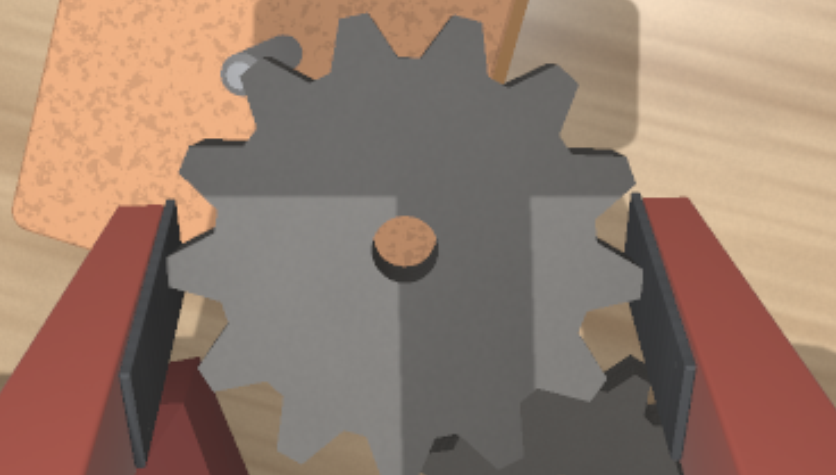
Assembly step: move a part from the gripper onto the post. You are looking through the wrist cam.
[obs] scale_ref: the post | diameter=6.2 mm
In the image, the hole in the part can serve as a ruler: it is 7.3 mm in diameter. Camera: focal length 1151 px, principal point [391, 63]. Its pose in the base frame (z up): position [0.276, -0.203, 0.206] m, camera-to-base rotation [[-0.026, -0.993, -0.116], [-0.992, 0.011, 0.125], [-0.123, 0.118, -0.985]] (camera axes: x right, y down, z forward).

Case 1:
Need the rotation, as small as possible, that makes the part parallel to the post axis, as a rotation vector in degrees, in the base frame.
[-7, -6, 0]
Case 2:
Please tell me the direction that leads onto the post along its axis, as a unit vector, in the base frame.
[0.00, 0.00, -1.00]
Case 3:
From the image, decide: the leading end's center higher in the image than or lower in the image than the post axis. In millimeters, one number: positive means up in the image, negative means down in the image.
-14.8
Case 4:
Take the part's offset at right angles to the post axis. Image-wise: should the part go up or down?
Up
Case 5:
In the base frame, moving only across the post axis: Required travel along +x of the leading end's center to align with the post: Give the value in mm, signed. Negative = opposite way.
15.5
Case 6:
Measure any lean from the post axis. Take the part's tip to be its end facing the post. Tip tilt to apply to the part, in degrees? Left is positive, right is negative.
-6.5°
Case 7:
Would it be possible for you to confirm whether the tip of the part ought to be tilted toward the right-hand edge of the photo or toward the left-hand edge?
It ought to be tilted toward the right-hand edge.
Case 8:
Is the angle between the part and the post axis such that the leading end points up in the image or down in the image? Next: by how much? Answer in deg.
Down, 6.0°
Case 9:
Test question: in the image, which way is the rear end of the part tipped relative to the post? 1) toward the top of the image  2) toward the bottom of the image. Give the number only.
1
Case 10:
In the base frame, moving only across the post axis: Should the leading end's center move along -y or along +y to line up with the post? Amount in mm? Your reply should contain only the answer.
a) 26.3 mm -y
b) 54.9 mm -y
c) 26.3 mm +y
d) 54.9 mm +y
c
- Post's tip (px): [239, 75]
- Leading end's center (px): [404, 235]
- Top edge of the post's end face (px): [239, 62]
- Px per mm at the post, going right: 6.9
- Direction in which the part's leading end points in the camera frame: [0.01, -0.01, 1.00]
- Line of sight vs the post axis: 16.4°
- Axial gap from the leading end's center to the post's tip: 27.5 mm
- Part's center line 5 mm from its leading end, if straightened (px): [399, 247]
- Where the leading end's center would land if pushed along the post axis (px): [426, 183]
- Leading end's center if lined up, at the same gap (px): [180, 105]
